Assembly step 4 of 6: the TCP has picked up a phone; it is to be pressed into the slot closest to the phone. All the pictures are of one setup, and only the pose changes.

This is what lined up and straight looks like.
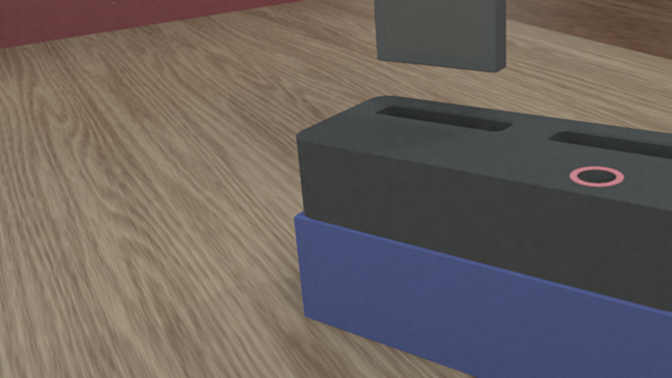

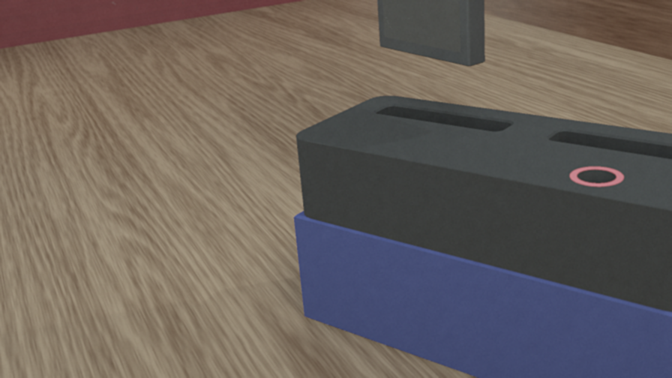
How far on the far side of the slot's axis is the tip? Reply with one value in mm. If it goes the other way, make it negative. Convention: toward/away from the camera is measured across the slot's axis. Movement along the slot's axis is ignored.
+8.9
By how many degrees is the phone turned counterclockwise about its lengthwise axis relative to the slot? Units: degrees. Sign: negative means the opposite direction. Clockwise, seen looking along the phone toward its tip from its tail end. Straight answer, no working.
-16
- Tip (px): (429, 54)

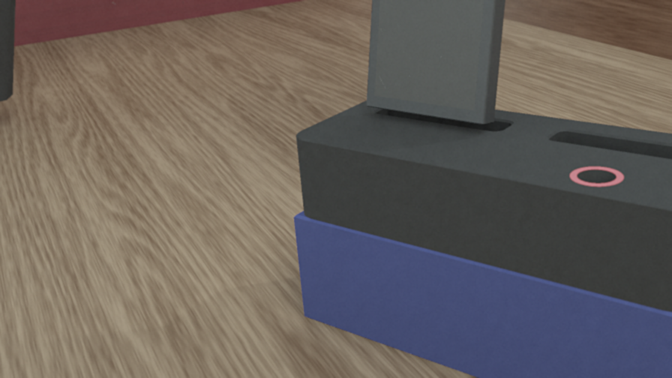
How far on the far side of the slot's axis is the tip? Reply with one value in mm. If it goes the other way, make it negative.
-7.2
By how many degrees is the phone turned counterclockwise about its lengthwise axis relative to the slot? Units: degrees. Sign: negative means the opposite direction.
0
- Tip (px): (427, 114)

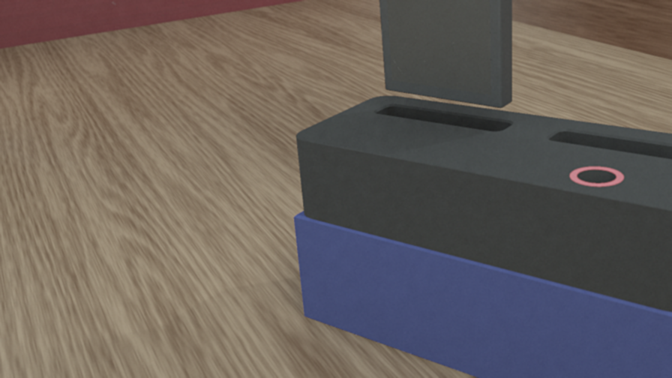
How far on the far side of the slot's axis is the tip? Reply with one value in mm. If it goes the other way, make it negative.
-1.2
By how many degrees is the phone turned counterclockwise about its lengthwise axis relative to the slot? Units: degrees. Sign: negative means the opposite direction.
-1
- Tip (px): (446, 95)
